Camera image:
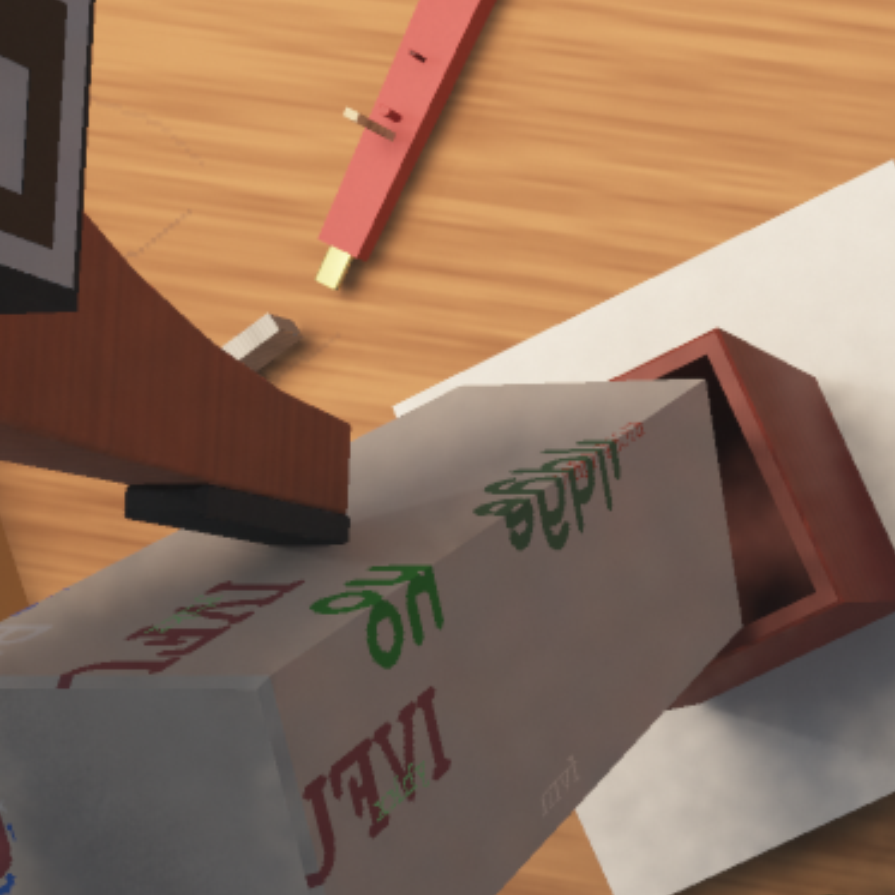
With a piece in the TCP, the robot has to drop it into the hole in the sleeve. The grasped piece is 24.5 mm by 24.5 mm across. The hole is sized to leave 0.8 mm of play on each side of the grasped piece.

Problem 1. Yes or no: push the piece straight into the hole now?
No. Tilt the piece's tail end 21.4° up in the image and 2.6° towards the camera, pivoting on its leading end. Roll it 23.6° counterclockwise, as seen from its tail end. Shift the piece 1.7 mm down in the image and 1.5 mm towards the camera. Then slide it straight in.
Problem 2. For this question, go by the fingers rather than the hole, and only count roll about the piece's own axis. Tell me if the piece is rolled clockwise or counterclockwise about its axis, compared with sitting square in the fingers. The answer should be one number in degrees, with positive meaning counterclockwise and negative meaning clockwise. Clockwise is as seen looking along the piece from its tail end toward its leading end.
0.1
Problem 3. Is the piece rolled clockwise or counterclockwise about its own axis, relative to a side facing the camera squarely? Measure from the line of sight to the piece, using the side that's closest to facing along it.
Clockwise
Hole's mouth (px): (645, 528)
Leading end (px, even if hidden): (605, 505)
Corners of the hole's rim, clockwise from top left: (476, 466), (706, 353), (816, 592), (583, 702)
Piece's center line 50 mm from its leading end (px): (311, 727)
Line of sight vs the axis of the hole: 18.8°
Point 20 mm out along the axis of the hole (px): (571, 520)
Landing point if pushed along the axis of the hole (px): (632, 509)
